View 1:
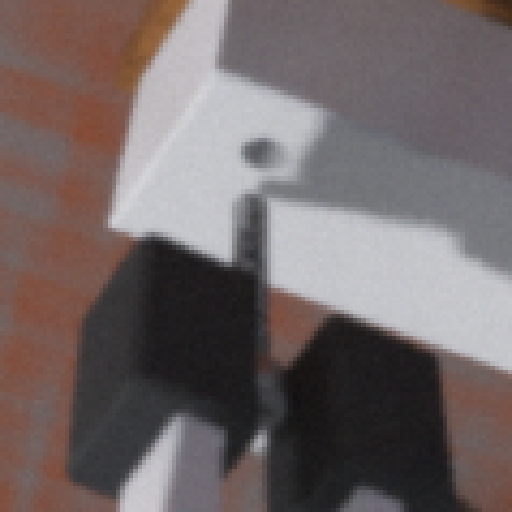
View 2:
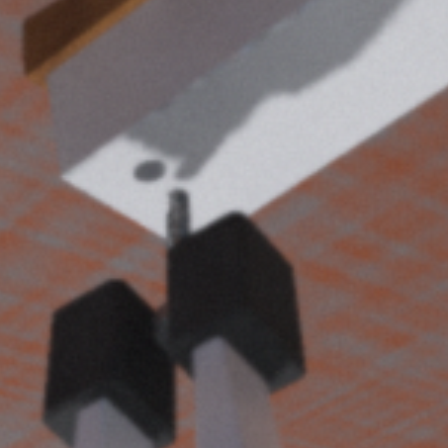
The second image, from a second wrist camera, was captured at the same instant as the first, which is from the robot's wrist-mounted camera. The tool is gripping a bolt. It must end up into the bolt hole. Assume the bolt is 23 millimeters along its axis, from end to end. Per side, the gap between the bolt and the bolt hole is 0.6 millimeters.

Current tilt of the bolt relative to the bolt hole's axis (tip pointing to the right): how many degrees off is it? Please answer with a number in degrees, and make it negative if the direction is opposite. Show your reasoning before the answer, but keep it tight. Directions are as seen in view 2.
Tip at (177, 197)
10 mm back along its center line: (179, 253)
If it were straight, that would be at (193, 266)
The difference has a component of 11.8 px to the left
At about 8.86 px/mm, that's 11.8 / 8.86 = 1.3 mm
Its tail end leans asin(1.3 / 10) = 7° that way, so its tip points to the right
Answer: 7

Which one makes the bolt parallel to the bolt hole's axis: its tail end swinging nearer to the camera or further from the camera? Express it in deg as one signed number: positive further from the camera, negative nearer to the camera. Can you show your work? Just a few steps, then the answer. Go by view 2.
If it were straight, the bolt would be seen about 53° from end-on
It's seen about 39° from end-on
Its tail end leans 53 - 39 = 14° nearer to the camera, so its tip points further from the camera
Answer: 14

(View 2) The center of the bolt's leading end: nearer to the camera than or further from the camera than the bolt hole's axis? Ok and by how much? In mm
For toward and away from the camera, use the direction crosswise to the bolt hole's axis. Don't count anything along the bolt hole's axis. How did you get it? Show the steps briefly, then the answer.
View 2: tip at (177, 197), bolt hole at (150, 171)
View 1: tip at (250, 205), bolt hole at (265, 154)
Let g be the gap along the axis, d the offset away from view 2's camera, and s the offset to the right in view 2
s ≈ 2.5 mm
In view 2 it looks 3.7 mm out along the axis: 0.78 g + 0.63 d - 0.01 s = 3.7
In view 1 it looks -0.7 mm across the axis (right is positive): -0.77 d + 0.64 s = -0.7
Solving: g = 2.4 mm, d = 3.0 mm
Answer: further, 3.0 mm

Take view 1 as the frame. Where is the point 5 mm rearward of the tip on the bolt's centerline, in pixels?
(250, 244)

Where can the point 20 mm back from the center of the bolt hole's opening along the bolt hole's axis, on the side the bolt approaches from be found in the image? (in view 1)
(232, 366)

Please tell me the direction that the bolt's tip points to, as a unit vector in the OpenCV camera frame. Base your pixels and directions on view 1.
[0.00, -0.50, 0.86]

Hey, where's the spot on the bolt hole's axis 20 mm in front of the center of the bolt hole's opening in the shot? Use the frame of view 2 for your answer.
(181, 313)

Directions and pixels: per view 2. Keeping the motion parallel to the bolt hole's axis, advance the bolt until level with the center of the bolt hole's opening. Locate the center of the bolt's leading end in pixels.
(174, 181)

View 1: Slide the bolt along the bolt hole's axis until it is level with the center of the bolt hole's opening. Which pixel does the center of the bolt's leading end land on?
(253, 181)

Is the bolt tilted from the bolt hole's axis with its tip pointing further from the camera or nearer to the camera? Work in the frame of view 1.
further

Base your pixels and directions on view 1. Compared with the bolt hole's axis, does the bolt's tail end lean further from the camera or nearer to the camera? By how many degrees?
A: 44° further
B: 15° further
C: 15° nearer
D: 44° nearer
C

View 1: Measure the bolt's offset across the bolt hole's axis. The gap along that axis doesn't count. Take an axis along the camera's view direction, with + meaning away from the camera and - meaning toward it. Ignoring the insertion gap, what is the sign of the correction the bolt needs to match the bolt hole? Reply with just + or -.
-

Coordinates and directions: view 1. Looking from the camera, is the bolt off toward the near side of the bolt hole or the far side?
Far side
